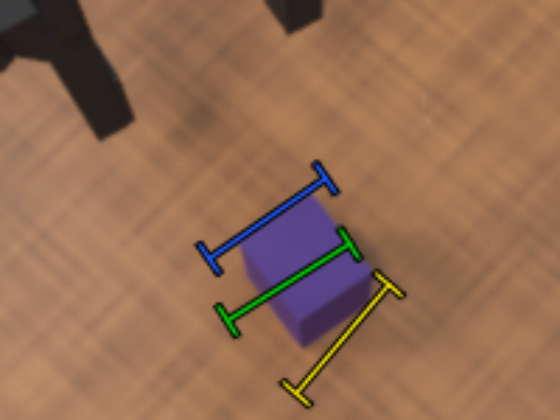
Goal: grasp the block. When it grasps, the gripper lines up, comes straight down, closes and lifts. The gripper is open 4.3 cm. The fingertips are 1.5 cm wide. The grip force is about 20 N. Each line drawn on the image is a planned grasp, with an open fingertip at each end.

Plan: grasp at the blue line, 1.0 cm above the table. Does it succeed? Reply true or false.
false
